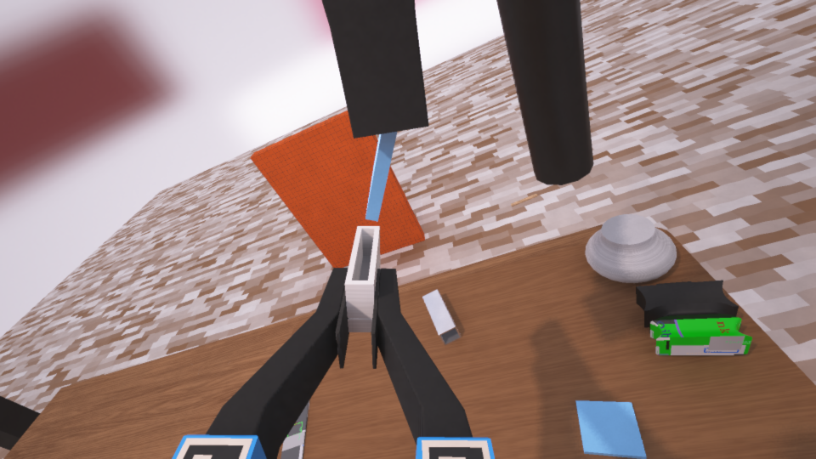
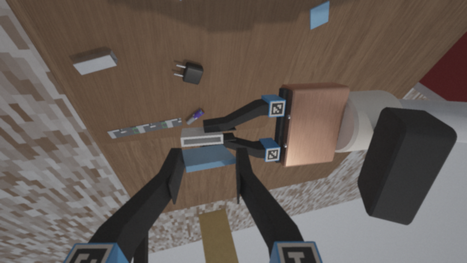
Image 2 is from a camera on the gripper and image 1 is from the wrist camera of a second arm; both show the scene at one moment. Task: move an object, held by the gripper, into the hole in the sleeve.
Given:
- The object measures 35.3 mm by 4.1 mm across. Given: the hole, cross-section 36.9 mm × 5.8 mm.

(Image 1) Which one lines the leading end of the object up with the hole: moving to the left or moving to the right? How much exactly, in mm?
Left, 4.9 mm
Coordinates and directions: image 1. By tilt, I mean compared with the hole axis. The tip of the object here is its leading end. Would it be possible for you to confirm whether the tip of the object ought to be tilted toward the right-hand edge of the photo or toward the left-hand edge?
It ought to be tilted toward the right-hand edge.
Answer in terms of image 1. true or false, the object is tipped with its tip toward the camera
false
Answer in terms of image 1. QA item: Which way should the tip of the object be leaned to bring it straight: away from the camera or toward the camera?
The tip should be leaned 10° toward the camera.
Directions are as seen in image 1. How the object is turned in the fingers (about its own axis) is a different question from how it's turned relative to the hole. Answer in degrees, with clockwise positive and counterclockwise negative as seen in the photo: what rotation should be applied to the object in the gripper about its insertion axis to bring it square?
+3°
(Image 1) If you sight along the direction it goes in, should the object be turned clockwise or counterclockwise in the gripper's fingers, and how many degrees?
Clockwise, 3 degrees
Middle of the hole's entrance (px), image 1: (364, 251)
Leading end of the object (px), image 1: (375, 190)
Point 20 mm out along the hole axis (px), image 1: (362, 206)
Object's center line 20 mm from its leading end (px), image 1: (385, 140)
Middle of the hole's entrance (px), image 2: (202, 140)
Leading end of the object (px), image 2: (202, 149)
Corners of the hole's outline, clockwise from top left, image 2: (183, 139), (220, 136), (221, 141), (183, 144)
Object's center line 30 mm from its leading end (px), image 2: (209, 161)
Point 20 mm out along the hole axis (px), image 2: (203, 150)
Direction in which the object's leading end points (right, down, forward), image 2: [-0.31, -0.20, 0.93]
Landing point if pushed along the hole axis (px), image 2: (201, 136)
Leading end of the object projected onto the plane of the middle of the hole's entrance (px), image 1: (376, 251)
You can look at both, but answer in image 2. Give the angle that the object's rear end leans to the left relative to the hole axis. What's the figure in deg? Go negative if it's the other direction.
-9
